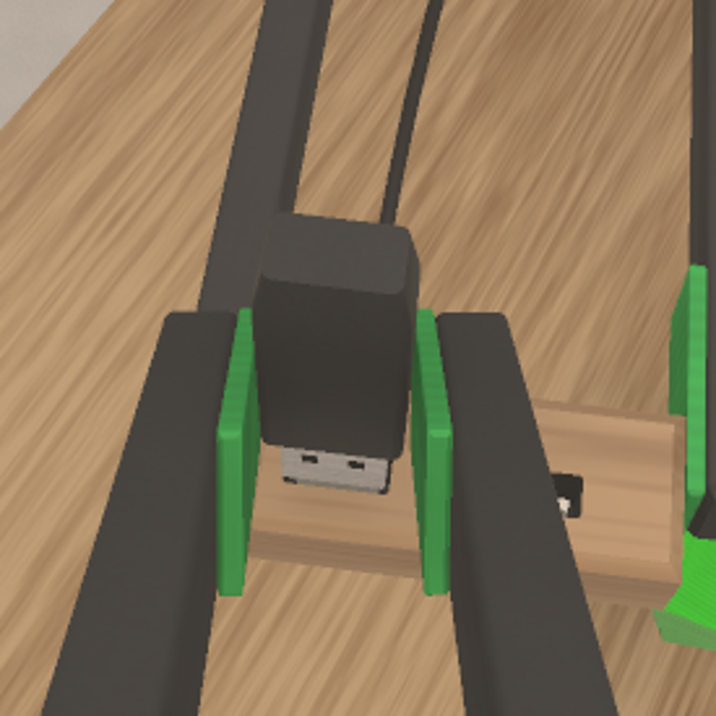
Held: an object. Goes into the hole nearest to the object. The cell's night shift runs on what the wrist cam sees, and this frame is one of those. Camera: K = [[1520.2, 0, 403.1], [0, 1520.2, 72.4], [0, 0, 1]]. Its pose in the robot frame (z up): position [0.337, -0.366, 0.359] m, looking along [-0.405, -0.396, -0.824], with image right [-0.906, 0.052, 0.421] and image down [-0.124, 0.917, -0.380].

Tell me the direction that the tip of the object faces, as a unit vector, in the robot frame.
[-0.36, 0.28, -0.89]
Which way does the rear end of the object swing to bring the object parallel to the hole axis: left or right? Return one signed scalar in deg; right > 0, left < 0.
-3
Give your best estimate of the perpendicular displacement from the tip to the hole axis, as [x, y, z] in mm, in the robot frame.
[-0.2, 0.1, 0.1]
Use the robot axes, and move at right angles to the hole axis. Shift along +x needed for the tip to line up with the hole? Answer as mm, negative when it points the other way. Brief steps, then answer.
Move right ≈ 0.2 mm, along [-0.91, -0.08, 0.40]
Move farther from the camera ≈ -0.1 mm, along [0.02, -0.99, -0.15]
x: 0.2 × -0.91 + -0.1 × 0.02 = -0.2 mm
Answer: -0.2
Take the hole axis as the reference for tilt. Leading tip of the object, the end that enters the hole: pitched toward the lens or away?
Toward the lens
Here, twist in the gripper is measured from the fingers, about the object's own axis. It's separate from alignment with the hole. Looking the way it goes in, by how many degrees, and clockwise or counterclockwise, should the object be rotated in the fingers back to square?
It should be rotated 8° counterclockwise back to square.
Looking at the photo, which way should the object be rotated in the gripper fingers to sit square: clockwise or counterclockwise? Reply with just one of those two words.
counterclockwise
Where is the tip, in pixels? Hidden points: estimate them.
(335, 465)
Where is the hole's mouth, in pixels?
(337, 467)
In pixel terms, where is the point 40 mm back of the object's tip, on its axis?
(336, 283)
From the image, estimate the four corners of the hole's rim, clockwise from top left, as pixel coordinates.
(288, 439), (393, 452), (388, 495), (281, 482)
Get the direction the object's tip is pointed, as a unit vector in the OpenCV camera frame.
[-0.04, 0.64, 0.77]
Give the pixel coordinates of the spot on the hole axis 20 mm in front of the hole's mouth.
(331, 412)
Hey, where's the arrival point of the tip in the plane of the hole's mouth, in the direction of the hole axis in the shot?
(335, 466)
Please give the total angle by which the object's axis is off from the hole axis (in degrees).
9°
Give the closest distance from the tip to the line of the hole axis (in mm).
0.2 mm
